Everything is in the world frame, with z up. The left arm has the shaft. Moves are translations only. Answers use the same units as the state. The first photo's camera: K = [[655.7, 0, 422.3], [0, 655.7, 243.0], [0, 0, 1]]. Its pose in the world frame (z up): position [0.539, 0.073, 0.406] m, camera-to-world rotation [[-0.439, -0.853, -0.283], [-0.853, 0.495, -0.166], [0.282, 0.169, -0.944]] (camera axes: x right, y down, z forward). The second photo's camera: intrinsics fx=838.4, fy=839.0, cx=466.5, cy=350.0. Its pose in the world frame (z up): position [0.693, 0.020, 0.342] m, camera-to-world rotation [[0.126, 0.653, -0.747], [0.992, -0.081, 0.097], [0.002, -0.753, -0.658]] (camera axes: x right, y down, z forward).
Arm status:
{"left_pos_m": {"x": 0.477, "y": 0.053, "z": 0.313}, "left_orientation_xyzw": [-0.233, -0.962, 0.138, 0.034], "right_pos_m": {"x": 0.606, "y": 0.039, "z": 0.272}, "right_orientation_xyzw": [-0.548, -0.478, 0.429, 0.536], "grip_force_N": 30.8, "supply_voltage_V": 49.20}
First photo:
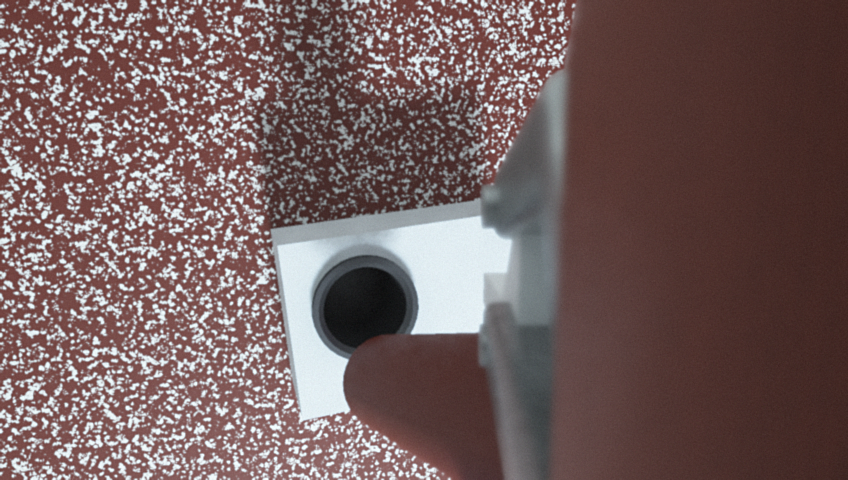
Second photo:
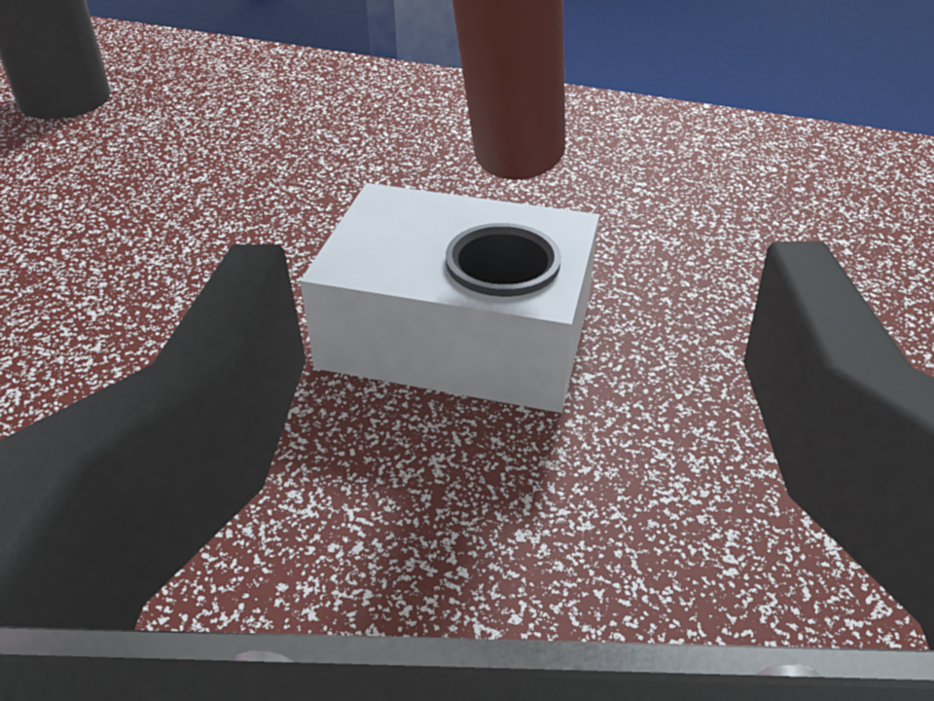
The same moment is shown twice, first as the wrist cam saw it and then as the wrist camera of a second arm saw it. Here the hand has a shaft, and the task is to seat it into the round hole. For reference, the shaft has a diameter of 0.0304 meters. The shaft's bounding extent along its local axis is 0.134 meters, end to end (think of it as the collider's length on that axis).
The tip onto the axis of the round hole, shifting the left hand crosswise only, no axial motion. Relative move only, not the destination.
{"x": 0.014, "y": -0.007, "z": 0.000}
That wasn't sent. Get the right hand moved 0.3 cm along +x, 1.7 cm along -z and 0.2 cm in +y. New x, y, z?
{"x": 0.609, "y": 0.041, "z": 0.255}
